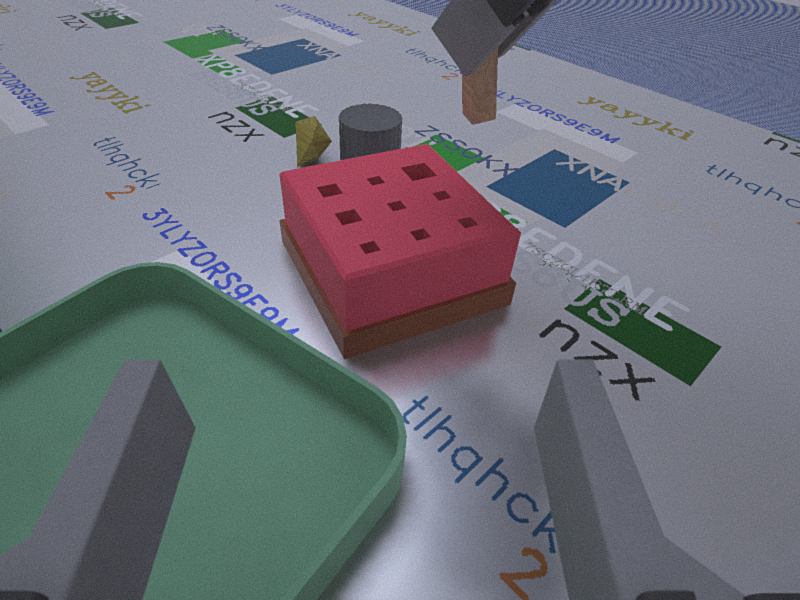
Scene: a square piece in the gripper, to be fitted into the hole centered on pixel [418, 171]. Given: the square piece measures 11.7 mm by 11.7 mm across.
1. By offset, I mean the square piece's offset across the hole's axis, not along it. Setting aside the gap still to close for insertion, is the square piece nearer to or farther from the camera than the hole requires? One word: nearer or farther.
farther

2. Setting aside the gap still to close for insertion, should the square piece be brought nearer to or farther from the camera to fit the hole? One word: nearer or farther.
nearer

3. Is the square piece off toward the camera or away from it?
away

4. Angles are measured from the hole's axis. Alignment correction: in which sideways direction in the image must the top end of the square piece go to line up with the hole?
Right

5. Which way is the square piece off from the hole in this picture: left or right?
right

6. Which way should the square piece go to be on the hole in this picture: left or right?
left

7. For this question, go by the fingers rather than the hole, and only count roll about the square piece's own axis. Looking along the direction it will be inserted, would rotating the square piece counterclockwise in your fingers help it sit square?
Yes

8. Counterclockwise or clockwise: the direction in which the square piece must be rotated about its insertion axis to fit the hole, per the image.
counterclockwise

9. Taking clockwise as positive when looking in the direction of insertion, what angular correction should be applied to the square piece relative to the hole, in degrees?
-9°

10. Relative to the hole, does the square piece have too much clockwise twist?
Yes.
